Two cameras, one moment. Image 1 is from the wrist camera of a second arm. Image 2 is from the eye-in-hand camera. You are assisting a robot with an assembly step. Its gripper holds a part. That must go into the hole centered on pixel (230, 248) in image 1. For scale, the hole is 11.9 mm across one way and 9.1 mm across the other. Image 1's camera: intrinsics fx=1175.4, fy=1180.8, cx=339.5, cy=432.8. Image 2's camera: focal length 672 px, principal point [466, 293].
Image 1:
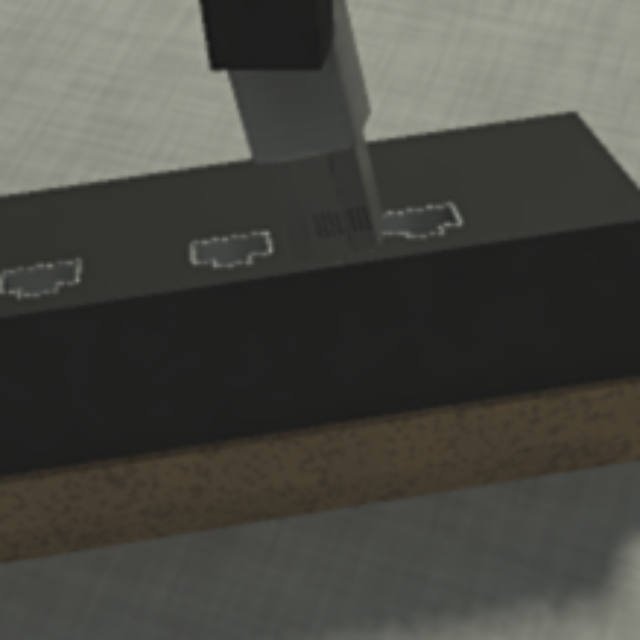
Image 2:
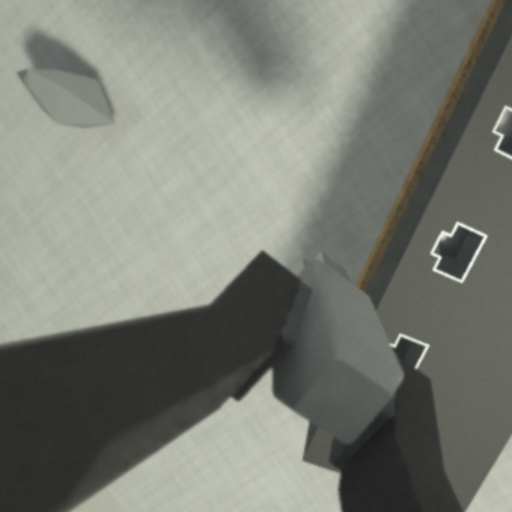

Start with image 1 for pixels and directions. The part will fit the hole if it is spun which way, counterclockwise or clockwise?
counterclockwise

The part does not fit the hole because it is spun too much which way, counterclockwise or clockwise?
clockwise

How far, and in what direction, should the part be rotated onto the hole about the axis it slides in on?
16 degrees counterclockwise

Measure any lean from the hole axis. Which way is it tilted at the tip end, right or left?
right

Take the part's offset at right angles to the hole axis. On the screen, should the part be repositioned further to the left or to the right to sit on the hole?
It should be repositioned further to the left.

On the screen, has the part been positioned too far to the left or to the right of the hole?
It has been positioned too far to the right.

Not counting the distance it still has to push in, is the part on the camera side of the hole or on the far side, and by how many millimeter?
On the camera side, 27 mm.

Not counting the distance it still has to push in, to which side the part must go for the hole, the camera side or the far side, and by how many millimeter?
To the far side, 27 mm.

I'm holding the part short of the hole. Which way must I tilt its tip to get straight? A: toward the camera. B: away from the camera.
B
